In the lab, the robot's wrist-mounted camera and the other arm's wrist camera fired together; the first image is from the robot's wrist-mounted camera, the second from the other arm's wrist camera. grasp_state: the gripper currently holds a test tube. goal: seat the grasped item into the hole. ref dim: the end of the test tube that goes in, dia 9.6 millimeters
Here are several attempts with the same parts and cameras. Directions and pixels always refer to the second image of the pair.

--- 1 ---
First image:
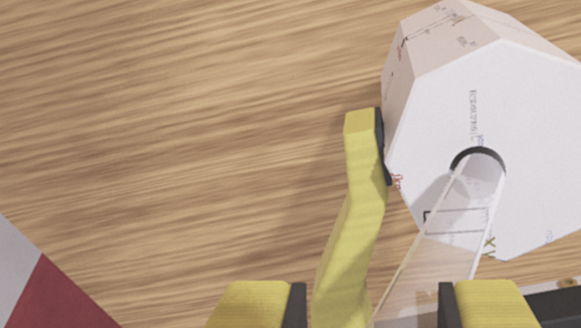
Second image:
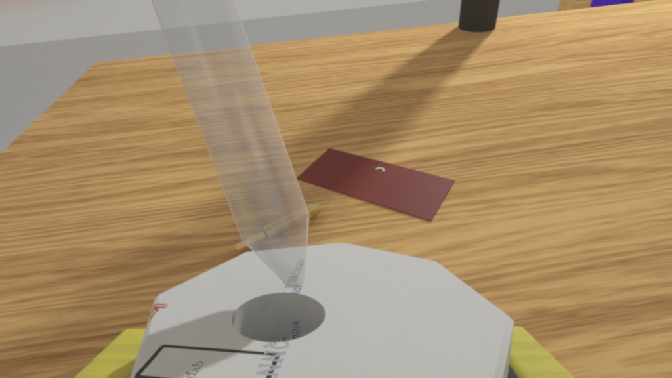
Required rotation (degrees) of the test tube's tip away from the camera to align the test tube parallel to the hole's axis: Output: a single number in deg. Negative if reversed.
7
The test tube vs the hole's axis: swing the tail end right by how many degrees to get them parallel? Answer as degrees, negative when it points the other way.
18
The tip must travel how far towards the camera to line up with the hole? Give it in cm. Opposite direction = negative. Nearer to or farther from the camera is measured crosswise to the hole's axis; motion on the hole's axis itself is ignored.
0.31
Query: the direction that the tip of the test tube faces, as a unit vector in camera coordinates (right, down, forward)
[0.31, 0.94, 0.14]

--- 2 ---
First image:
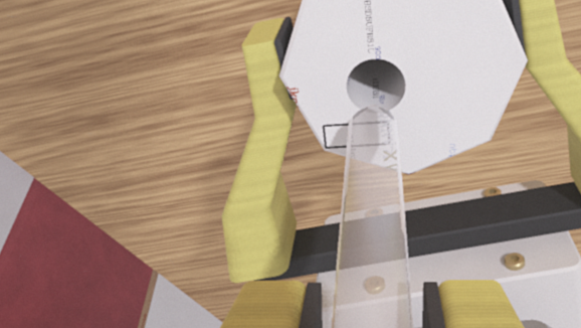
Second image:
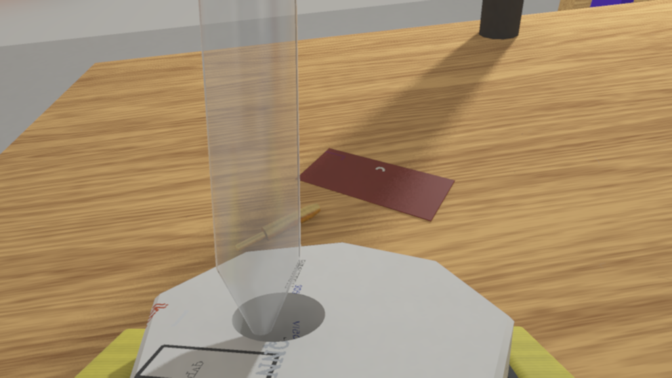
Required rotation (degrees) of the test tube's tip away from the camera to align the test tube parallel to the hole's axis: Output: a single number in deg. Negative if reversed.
0
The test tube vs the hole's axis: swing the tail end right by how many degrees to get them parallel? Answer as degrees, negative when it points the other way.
0
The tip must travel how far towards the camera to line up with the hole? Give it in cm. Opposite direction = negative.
-0.44
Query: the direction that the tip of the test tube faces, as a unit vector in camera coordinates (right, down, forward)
[-0.01, 0.97, 0.22]

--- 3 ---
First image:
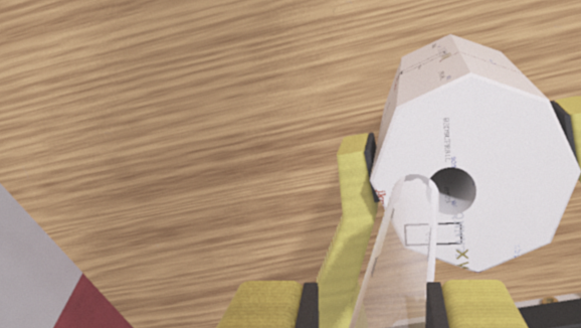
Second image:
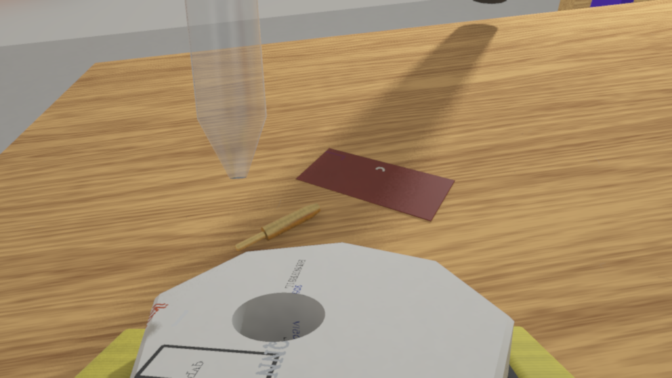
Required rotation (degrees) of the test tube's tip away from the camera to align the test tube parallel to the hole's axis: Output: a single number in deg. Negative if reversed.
4
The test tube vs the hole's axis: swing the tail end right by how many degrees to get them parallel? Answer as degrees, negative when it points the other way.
2
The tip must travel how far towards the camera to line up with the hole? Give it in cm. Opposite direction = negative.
1.04
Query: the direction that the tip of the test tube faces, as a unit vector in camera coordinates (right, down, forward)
[0.05, 0.99, 0.16]
